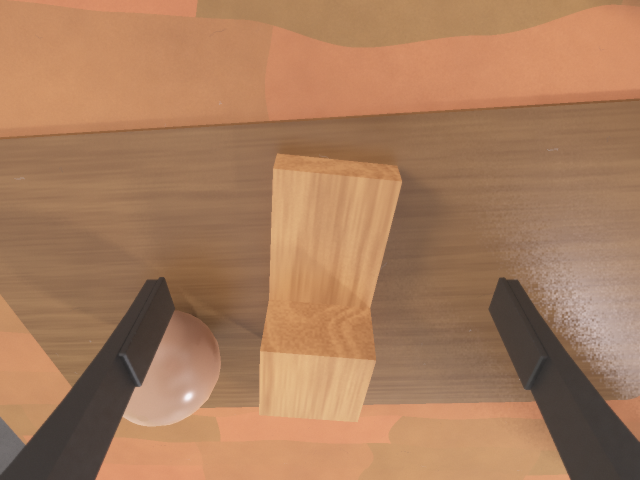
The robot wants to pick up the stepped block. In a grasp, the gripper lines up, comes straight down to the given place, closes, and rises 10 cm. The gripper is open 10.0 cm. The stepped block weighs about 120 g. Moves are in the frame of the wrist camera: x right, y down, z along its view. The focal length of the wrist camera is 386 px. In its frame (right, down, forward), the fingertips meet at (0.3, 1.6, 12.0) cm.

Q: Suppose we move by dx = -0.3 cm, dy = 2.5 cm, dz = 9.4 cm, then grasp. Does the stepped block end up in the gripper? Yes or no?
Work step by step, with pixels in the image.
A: Open fingertips: (230, 314) and (410, 314)
Their height above the table: 1.3 cm
Way in: clear.
The fingers overlap it by 3.6 cm from their tips.
Width at the pads: 5.5 cm
Once gripped, the pads press on it about 5° from head-on.
Weight: about 120 g
Center of mass: (318, 319), 0.3 cm horizontally from the middle of where it's gripped
The pads can hold that.
Answer: Yes
